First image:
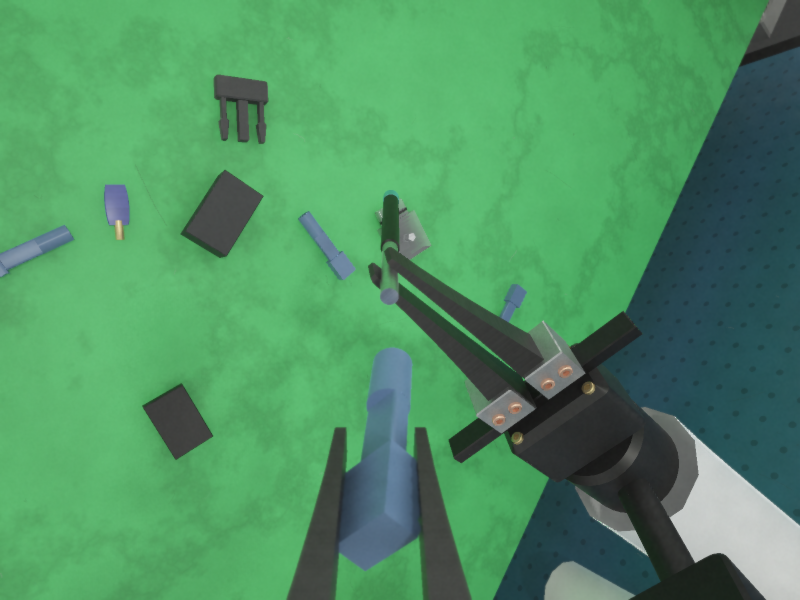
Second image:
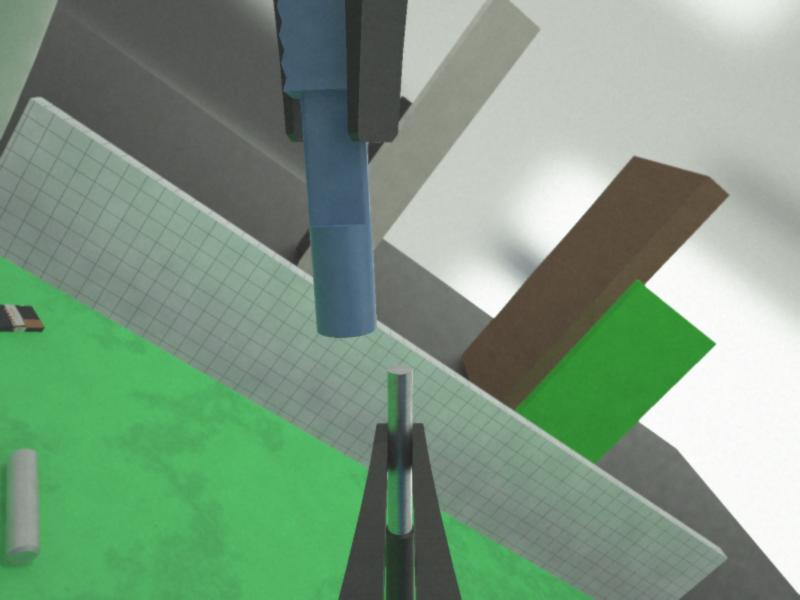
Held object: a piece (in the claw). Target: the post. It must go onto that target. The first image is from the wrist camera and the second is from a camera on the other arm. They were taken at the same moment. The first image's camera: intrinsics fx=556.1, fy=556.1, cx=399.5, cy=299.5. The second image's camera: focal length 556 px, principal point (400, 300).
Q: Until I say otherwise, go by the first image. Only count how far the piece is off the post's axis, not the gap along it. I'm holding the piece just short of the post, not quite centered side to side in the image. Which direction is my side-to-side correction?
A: Leftward.

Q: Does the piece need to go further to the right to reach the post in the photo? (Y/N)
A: N

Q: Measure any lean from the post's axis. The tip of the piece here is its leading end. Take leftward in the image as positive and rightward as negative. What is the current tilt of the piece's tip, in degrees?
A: -3°

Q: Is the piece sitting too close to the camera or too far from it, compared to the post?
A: Too far

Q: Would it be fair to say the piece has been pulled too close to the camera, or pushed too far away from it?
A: pushed

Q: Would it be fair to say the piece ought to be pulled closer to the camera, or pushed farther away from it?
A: pulled
